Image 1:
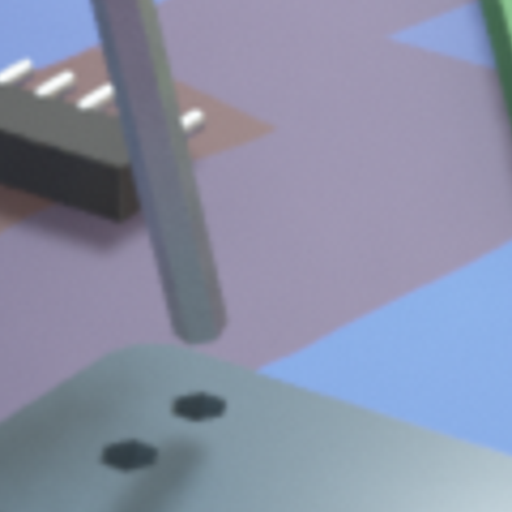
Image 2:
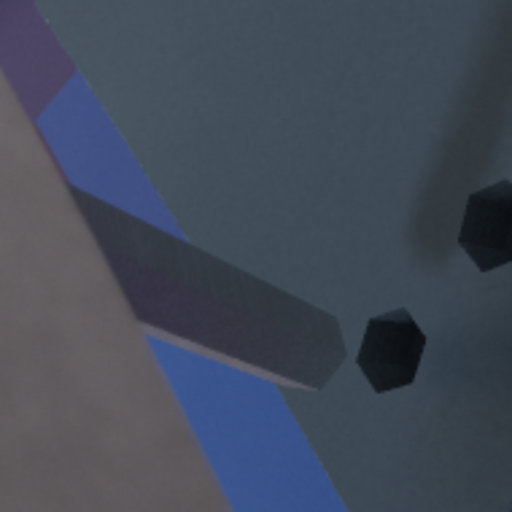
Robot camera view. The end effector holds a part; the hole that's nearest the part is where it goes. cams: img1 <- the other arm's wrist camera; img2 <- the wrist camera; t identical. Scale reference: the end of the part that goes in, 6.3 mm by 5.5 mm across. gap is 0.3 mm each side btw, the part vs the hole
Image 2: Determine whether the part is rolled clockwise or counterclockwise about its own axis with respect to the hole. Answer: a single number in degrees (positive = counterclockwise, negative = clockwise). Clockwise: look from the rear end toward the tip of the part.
-18
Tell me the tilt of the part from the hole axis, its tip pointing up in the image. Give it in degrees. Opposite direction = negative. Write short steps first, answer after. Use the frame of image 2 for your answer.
Tip at (312, 353)
20 mm back along its center line: (171, 291)
If it were straight, that would be at (118, 333)
The difference has a component of 47.0 px up in the image
At about 16.0 px/mm, that's 47.0 / 16.0 = 2.9 mm
Its rear end leans asin(2.9 / 20) = 8° that way, so its tip points down in the image
Answer: -8
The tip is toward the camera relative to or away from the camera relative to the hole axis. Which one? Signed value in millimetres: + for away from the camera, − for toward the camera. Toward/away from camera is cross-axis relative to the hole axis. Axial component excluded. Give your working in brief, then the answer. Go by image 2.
Image 2: tip at (312, 353), hole at (390, 350)
Image 1: tip at (201, 331), hole at (198, 406)
Let g be the gap along the axis, d the offset away from image 2's camera, and s the offset downward in image 2
s ≈ 0.7 mm
In image 2 it looks 5.9 mm out along the axis: 0.58 g + 0.82 d = 5.9
In image 1 it looks 8.4 mm out along the axis: 0.87 g + 0.04 d + 0.49 s = 8.4
Solving: g = 9.2 mm, d = 0.7 mm
Answer: 0.7
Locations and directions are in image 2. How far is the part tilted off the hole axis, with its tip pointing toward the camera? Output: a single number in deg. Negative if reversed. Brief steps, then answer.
Tip at (312, 353)
20 mm back along its center line: (171, 291)
If it were straight, that would be at (118, 333)
The difference has a component of 39.7 px toward the camera
At about 10.67 px/mm, that's 39.7 / 10.67 = 3.7 mm
Its rear end leans asin(3.7 / 20) = 11° that way, so its tip points away from the camera
Answer: -11
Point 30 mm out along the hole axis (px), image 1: (192, 161)
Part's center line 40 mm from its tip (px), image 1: (125, 16)
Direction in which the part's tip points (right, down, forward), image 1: [0.19, 0.74, 0.65]
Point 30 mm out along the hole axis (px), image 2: (118, 323)
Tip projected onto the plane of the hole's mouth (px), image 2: (383, 358)
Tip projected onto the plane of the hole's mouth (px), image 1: (203, 403)
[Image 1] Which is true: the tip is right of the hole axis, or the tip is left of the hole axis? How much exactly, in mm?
Right, 0.6 mm
